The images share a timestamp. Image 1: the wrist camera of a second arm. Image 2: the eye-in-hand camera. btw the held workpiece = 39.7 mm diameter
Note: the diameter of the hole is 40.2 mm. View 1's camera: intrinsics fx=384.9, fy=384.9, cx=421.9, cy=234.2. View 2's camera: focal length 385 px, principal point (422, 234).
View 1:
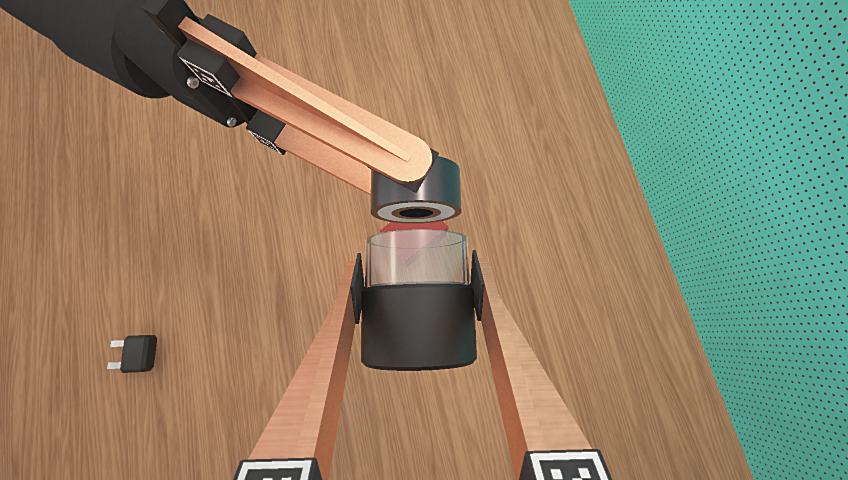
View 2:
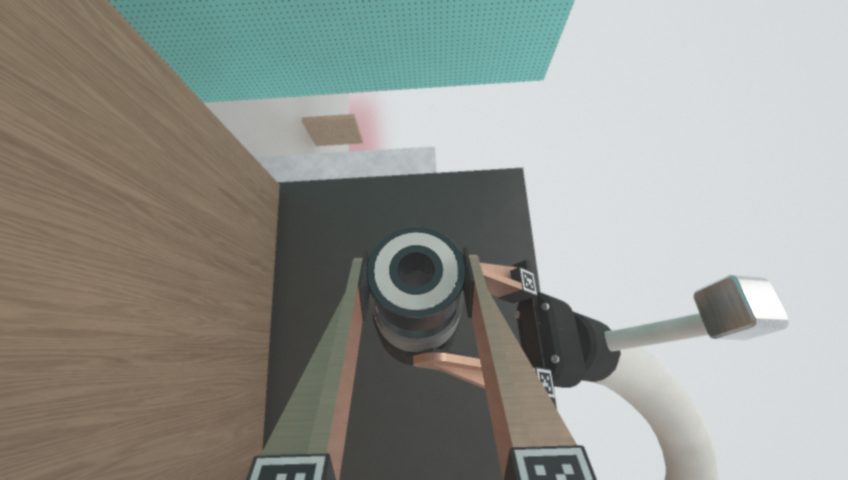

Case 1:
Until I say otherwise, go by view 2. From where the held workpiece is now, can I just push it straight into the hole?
Yes. It's lined up and straight, so slide it straight in.
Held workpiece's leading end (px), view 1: (416, 213)
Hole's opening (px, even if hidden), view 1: (416, 240)
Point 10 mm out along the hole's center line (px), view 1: (416, 217)
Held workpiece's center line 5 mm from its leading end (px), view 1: (416, 202)
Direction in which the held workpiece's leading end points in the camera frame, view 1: [0.02, 0.98, -0.20]
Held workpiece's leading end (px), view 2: (416, 286)
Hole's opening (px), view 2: (417, 295)
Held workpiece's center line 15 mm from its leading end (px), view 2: (416, 273)
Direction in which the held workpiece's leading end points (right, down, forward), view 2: [0.00, 0.48, 0.88]
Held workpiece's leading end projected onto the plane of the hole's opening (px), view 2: (416, 295)
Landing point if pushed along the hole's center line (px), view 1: (416, 240)
